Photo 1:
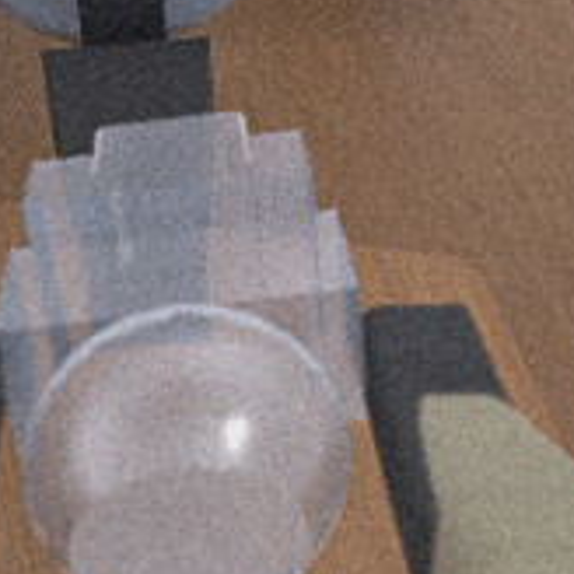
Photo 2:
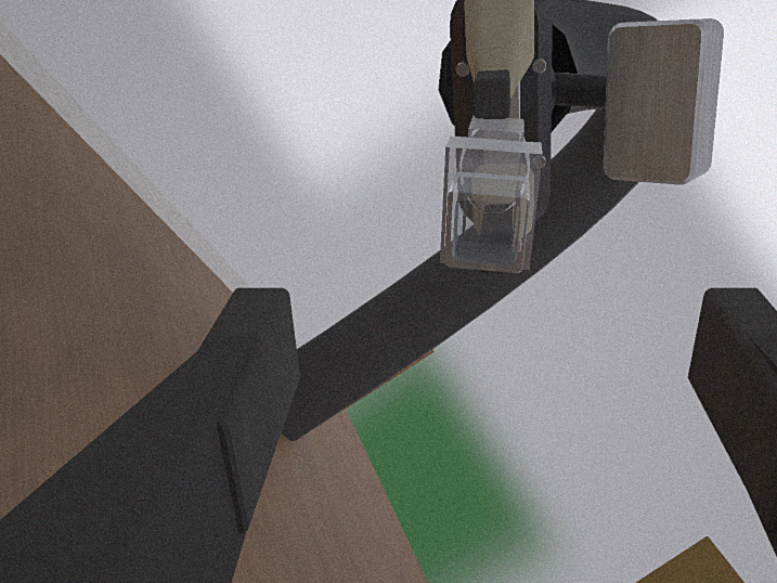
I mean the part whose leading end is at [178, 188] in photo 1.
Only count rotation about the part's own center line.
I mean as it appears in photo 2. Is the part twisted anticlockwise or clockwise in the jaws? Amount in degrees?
clockwise, 6 degrees
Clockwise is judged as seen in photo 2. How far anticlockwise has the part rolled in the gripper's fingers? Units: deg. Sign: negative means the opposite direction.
-6
